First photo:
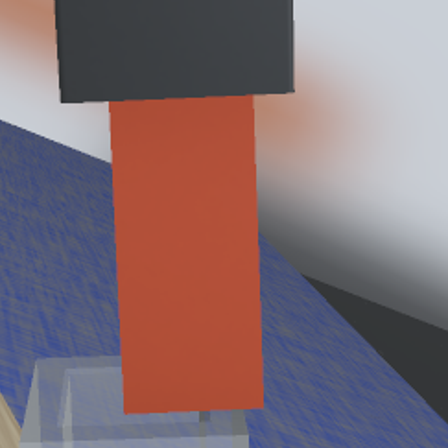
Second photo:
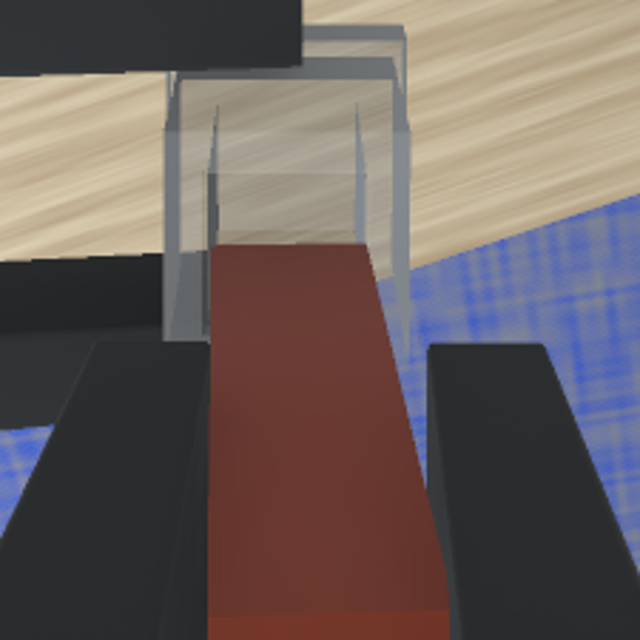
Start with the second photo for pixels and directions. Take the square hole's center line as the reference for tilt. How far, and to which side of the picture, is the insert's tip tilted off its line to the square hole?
2.1° to the left

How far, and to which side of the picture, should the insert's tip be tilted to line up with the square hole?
2.1° to the right

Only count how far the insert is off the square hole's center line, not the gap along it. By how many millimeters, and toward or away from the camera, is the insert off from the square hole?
5.9 mm away from the camera.

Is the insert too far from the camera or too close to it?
Too far from the camera, by 5.9 mm.

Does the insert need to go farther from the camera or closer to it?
Closer to the camera, by 5.9 mm.
